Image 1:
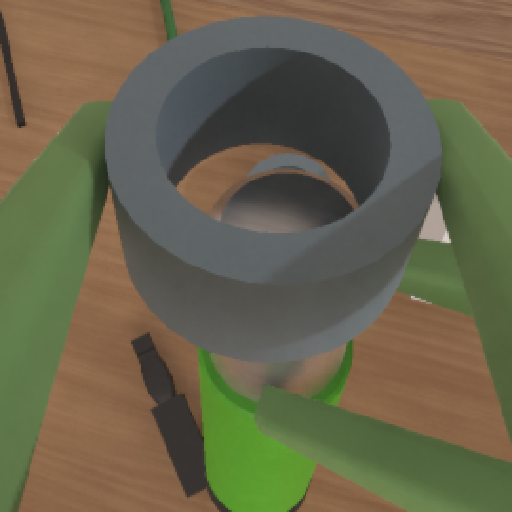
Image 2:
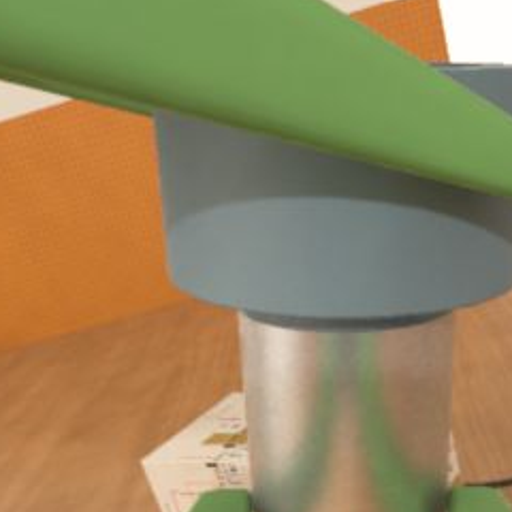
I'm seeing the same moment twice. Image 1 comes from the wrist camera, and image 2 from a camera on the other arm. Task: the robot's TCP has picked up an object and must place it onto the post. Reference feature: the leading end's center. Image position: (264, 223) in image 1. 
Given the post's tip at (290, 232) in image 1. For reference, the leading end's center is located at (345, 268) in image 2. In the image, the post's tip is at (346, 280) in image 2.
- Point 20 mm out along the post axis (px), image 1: (303, 140)
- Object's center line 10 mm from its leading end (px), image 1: (268, 179)
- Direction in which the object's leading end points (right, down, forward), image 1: [-0.03, 0.65, 0.76]
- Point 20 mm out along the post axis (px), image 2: (344, 66)
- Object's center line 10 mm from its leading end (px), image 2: (345, 170)
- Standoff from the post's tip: 0.4 mm
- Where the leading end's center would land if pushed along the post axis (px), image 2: (345, 272)
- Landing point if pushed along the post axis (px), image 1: (264, 224)
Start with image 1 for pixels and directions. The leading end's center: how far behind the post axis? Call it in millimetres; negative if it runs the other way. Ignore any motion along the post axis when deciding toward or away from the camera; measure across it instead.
0.6
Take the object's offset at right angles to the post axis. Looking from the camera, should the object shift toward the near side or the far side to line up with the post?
Near side
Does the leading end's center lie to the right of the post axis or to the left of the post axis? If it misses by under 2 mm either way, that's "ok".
Left
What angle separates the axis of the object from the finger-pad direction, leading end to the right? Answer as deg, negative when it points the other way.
-3
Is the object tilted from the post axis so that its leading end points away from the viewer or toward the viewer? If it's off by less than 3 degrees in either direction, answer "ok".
ok
